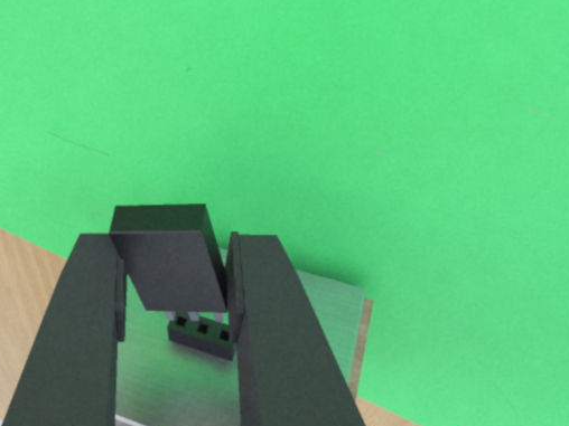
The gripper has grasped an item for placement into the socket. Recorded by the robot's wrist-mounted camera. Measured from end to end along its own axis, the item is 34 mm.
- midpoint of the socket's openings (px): (202, 327)
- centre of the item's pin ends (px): (195, 317)
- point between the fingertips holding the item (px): (177, 248)
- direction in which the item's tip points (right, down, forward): [0.25, 0.69, 0.68]
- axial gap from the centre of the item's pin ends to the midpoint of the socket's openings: 12.8 mm
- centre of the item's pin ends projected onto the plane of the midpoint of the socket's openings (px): (197, 344)
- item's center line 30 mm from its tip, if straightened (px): (189, 237)
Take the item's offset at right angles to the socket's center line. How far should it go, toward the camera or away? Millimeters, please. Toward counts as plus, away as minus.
-3.8 mm
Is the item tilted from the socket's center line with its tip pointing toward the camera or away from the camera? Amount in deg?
toward, 3 deg
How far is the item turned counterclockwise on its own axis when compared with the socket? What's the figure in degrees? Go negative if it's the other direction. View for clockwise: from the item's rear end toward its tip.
+12
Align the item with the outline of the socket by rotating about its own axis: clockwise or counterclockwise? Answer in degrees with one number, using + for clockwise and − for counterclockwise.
+12
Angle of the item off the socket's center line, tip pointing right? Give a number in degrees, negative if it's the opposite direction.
+9
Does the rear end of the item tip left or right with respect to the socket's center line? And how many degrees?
left, 9 deg
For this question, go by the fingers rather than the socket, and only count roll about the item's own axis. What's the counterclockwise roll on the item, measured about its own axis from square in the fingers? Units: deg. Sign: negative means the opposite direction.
-9
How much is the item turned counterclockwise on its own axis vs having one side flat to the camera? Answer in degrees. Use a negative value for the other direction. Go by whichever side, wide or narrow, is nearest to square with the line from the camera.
-26
